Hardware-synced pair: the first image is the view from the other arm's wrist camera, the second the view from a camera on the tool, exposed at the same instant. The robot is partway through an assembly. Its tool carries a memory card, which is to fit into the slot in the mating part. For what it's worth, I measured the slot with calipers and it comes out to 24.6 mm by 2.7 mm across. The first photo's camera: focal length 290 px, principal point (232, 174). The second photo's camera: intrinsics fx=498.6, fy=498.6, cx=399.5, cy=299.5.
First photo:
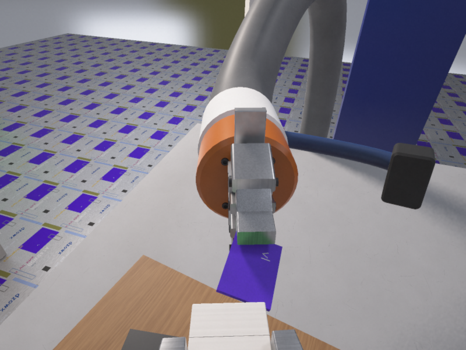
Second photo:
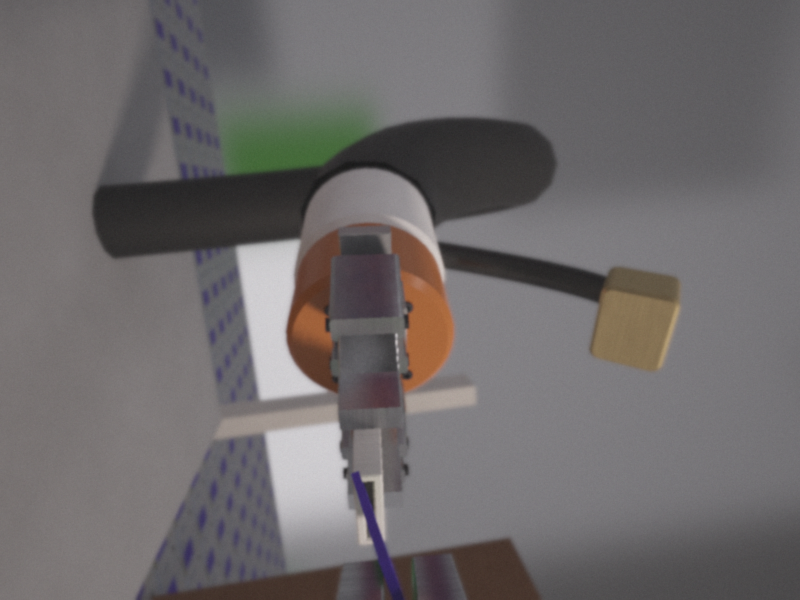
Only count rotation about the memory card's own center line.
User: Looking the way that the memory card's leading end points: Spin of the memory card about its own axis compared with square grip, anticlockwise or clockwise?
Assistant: anticlockwise

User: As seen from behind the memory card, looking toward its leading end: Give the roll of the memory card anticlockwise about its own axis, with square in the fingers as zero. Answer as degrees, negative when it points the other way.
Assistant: 14
